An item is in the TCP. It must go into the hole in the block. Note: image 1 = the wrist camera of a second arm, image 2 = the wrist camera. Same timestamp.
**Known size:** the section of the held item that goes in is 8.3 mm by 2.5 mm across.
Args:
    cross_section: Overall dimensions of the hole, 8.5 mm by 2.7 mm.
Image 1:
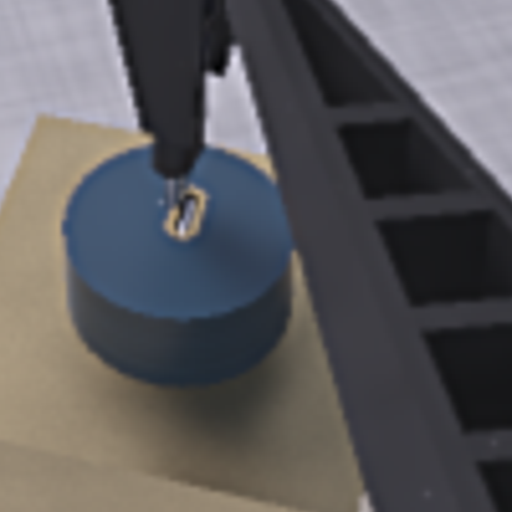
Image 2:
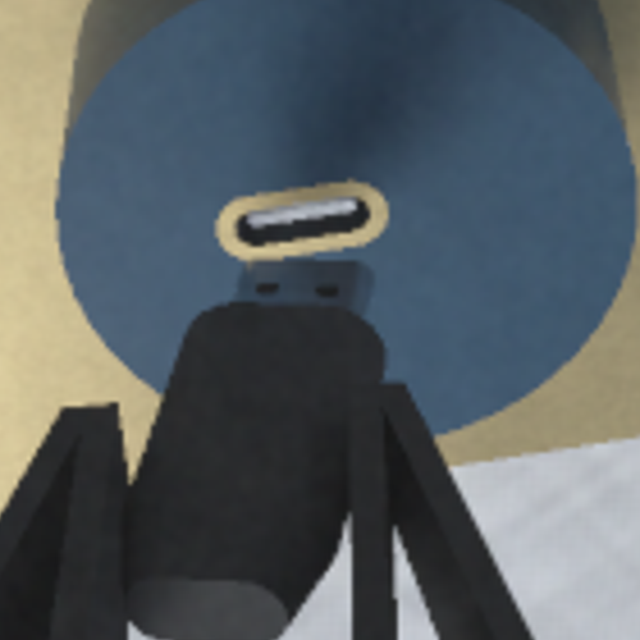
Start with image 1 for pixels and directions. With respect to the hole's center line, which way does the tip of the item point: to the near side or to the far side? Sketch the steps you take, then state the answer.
If it were straight, the item would be seen about 43° from end-on
It's seen about 54° from end-on
Its back end leans 54 - 43 = 11° to the far side, so its tip points to the near side
Answer: Near side
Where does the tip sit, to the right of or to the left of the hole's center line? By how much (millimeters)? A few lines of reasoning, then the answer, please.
Tip at (176, 195), hole at (186, 212)
Gap along the axis ≈ 3.5 mm
Pushed straight in, it lands at (176, 211)
Its miss has a component of 9.9 px left
Scale that way ≈ 6.43 px/mm
Offset = 9.9 / 6.43 = 1.5 mm
Answer: 1.5 mm left
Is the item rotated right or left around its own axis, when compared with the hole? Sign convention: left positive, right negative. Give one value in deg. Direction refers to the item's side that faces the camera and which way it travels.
5
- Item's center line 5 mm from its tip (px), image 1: (177, 169)
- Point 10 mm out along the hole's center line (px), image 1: (186, 167)
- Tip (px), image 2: (309, 272)
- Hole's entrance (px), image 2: (302, 221)
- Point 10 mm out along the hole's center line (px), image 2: (303, 315)
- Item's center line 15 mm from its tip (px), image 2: (260, 432)
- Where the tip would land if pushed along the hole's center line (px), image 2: (308, 241)
